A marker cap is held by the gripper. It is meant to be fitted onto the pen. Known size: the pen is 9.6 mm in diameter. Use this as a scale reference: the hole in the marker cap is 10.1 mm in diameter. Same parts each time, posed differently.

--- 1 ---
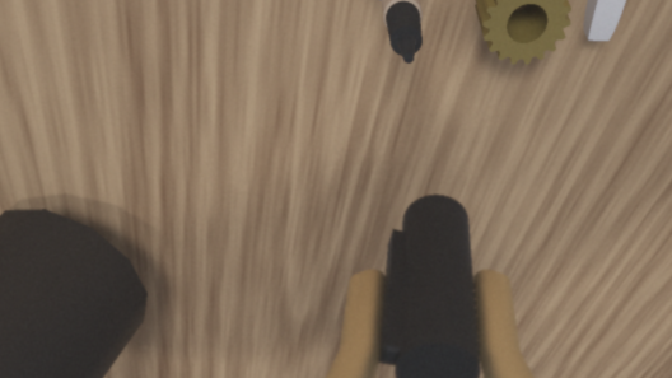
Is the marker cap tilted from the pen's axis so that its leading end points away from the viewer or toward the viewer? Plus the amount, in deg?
Away, 9.8°
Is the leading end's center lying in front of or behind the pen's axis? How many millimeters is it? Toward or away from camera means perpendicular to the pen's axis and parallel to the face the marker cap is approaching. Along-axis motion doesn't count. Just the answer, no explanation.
In front, 5 mm
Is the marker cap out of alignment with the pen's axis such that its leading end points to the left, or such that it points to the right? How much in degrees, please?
Right, 4.6°
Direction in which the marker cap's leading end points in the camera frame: [0.00, -0.68, 0.74]

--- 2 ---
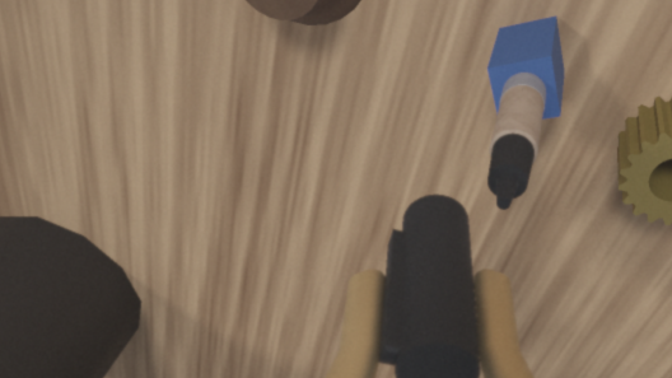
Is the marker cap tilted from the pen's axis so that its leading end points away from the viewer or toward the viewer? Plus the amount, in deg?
Away, 2.5°
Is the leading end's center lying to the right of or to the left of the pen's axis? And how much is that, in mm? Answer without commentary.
Left, 12 mm
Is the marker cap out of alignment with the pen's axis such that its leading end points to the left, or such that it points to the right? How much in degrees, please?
Left, 10.5°
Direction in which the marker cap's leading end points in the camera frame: [0.00, -0.68, 0.74]

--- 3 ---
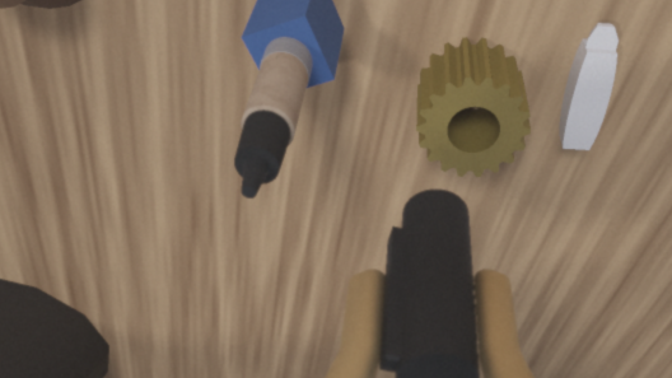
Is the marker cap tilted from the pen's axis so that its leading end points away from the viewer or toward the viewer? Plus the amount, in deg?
0.0°
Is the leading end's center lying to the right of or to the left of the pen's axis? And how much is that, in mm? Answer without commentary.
Right, 35 mm
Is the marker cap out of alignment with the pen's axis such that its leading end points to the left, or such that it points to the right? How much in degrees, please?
0.0°
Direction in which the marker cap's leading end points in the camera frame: [0.00, -0.74, 0.68]

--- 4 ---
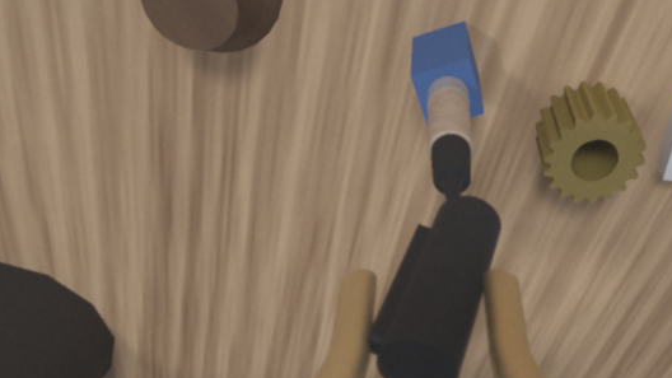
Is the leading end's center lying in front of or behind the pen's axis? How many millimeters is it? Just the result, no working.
In front, 5 mm
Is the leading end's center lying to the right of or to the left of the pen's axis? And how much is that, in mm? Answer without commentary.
Right, 3 mm
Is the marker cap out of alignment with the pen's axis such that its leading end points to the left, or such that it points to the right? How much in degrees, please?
Right, 14.1°
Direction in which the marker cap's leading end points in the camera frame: [0.24, -0.66, 0.71]

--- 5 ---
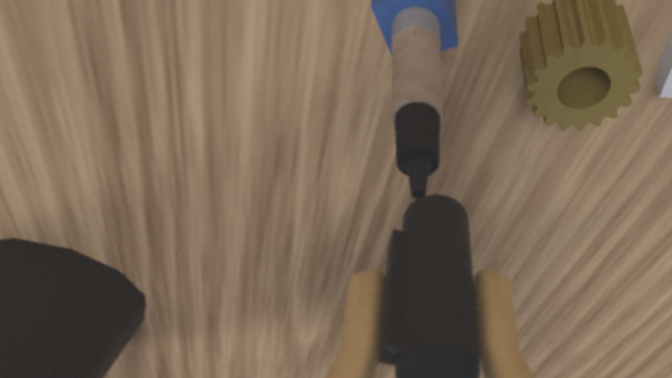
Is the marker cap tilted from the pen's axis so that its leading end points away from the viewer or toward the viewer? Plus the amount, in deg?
Away, 16.2°
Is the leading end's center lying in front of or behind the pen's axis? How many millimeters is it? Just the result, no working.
Behind, 2 mm
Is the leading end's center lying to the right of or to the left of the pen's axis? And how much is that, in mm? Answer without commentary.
Right, 3 mm
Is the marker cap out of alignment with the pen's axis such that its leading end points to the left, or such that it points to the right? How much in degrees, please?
Right, 0.9°
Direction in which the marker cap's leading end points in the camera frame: [0.00, -0.68, 0.74]

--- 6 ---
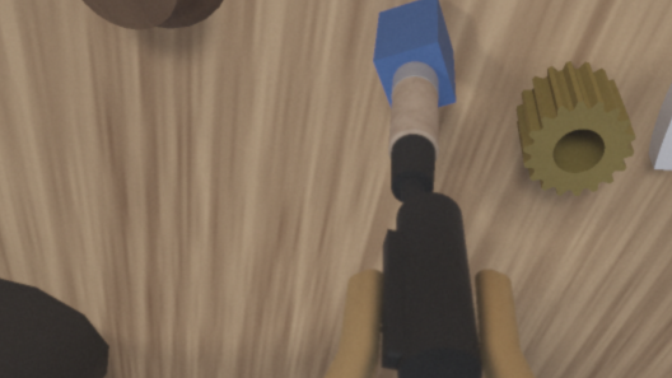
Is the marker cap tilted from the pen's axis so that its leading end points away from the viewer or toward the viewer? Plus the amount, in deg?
Away, 2.2°
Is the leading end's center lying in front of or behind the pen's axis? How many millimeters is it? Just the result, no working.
0 mm
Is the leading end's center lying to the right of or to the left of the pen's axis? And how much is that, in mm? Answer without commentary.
Right, 3 mm
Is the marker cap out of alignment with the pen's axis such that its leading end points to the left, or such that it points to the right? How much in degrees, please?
Left, 2.4°
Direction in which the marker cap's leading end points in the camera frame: [-0.04, -0.70, 0.71]

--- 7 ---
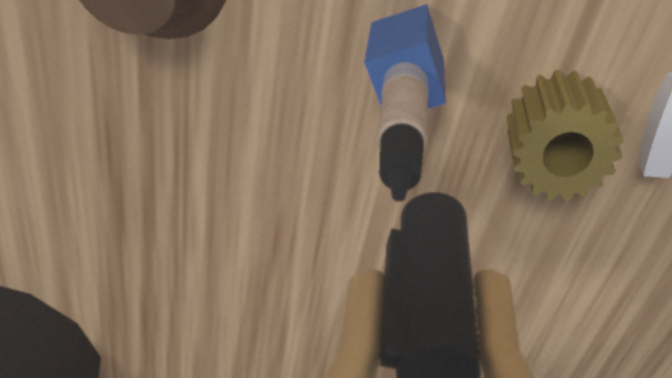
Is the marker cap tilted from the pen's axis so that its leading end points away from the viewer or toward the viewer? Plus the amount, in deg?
Toward, 1.9°
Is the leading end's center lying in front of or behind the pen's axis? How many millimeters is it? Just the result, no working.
Behind, 2 mm
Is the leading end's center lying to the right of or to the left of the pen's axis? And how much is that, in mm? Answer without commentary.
Right, 7 mm
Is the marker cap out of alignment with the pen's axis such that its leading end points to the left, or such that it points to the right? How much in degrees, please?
Left, 0.9°
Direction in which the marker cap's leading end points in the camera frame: [-0.01, -0.70, 0.71]

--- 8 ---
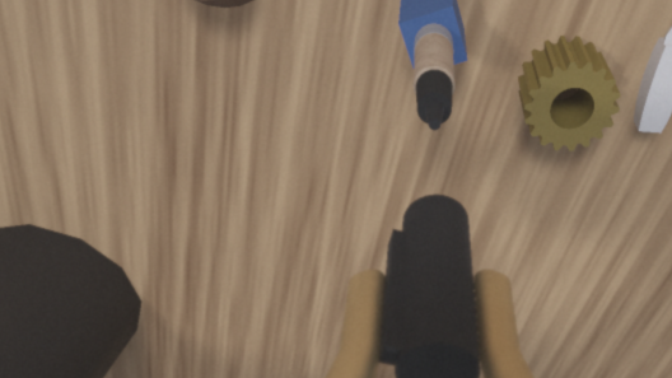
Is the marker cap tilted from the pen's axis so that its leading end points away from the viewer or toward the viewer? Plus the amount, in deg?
0.0°
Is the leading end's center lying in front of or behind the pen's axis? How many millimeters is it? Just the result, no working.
0 mm
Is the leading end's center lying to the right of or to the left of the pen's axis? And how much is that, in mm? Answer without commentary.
0 mm
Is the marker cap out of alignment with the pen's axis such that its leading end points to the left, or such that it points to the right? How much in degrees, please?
0.0°
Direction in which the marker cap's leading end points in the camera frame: [0.00, -0.68, 0.74]
